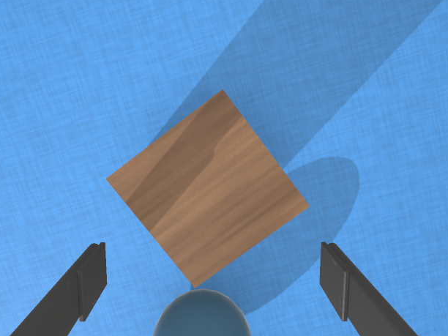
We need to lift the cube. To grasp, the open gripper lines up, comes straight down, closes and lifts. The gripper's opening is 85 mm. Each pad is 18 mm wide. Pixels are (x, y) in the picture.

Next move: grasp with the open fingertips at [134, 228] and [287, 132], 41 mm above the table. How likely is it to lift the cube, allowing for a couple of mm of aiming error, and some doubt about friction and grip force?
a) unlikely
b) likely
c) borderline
b
